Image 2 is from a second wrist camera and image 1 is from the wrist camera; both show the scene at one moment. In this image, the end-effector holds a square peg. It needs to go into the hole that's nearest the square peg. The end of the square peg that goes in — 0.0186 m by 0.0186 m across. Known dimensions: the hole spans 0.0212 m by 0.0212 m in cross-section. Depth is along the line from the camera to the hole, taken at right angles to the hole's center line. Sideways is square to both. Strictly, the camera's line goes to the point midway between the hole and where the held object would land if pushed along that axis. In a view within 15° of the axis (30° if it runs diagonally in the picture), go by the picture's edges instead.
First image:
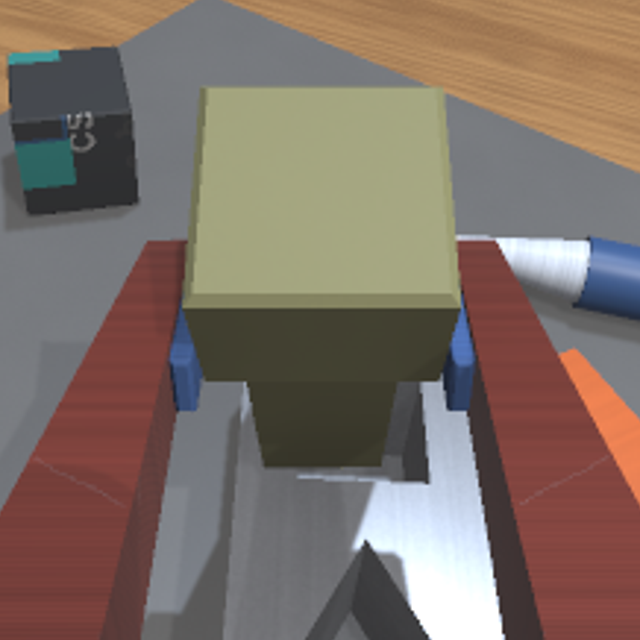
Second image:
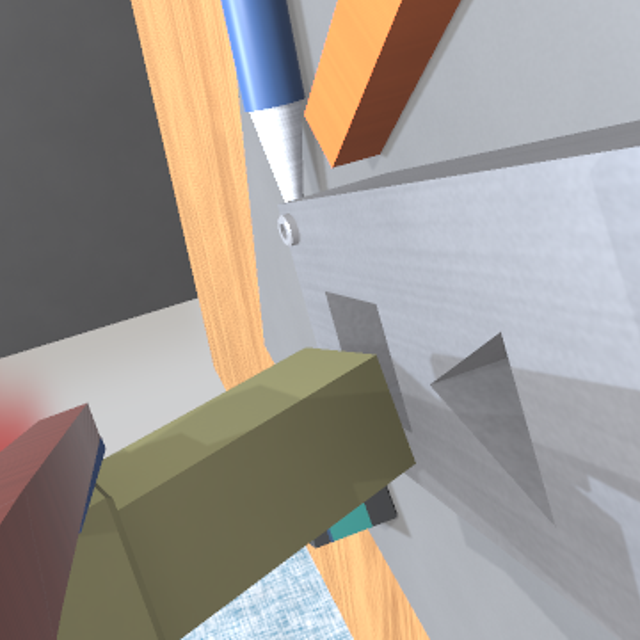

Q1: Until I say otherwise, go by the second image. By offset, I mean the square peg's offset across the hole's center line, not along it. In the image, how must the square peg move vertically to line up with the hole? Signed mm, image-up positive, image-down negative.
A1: +7 mm
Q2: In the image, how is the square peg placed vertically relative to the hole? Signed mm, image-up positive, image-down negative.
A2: -7 mm
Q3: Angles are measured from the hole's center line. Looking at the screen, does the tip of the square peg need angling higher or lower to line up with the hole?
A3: Lower
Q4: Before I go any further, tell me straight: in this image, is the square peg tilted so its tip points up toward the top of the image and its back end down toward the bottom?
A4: Yes
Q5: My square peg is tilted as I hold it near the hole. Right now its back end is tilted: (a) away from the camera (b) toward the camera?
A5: b
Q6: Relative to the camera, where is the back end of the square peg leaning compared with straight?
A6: Toward the camera
